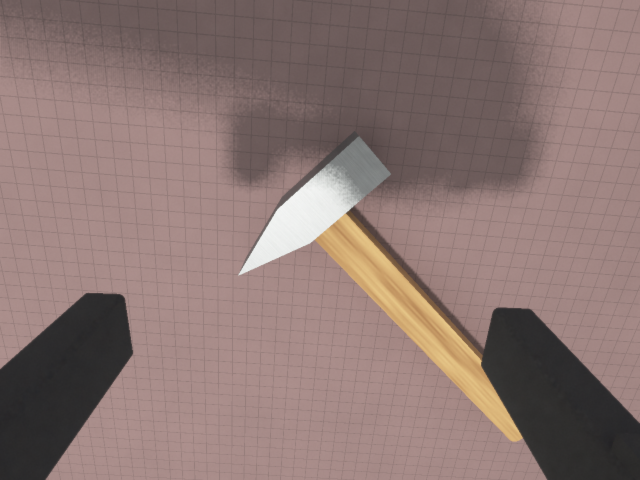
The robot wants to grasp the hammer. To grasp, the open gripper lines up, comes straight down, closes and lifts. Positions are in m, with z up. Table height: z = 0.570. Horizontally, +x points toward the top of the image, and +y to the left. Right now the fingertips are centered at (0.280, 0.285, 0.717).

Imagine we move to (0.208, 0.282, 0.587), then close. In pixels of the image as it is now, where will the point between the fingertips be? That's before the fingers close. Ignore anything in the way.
(317, 311)

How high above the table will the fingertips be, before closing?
0.017 m

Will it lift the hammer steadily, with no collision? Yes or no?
No

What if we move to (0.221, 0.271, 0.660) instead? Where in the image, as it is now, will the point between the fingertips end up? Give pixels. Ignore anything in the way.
(340, 367)

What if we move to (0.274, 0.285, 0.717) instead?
(309, 346)
